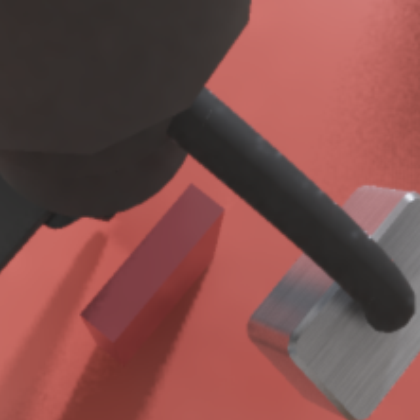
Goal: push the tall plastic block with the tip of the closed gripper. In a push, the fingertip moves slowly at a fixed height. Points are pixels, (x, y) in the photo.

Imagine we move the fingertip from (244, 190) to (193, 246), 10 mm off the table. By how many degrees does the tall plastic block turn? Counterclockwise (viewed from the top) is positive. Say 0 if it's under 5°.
0
